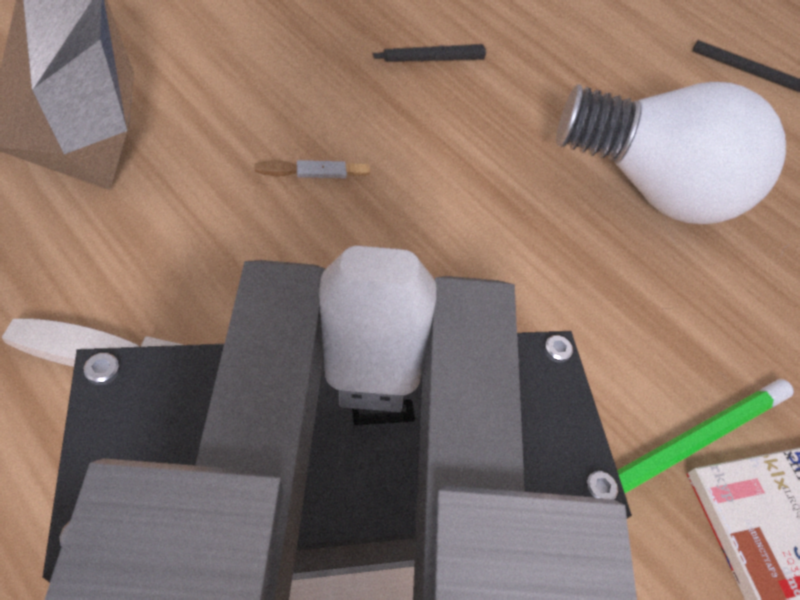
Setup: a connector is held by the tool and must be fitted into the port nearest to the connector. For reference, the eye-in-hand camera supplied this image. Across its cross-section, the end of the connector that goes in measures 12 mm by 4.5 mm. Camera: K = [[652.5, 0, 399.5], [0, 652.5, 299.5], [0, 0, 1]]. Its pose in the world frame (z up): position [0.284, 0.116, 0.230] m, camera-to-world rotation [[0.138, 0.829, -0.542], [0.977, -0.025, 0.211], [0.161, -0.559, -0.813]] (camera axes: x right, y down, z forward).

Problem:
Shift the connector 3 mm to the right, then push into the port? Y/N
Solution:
No. Tilt the connector's top 5° to the right and 2° further from the camera, pivoting on its leading end. Roll it 11° anticlockwise, as seen from its top. Then make that move, and push it straight in.
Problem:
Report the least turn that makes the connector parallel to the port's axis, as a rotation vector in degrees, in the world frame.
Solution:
[-6, 0, 0]
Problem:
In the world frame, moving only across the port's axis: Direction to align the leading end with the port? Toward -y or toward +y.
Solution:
+y
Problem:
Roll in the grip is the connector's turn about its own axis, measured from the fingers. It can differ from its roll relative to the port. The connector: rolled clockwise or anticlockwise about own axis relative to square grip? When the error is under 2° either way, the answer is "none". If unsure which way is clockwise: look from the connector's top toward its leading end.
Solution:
none
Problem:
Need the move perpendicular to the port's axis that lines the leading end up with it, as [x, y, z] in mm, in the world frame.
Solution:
[1.4, 2.8, 0.0]
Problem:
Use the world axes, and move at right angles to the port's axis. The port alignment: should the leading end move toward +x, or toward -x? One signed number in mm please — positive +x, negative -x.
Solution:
1
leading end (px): (371, 399)
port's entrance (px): (383, 412)
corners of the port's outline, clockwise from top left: (351, 402), (412, 398), (416, 421), (353, 425)
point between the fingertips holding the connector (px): (379, 292)
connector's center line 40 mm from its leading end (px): (378, 281)
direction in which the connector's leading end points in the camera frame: [-0.06, 0.55, 0.83]
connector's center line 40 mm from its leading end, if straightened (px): (405, 279)
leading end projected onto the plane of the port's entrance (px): (369, 406)
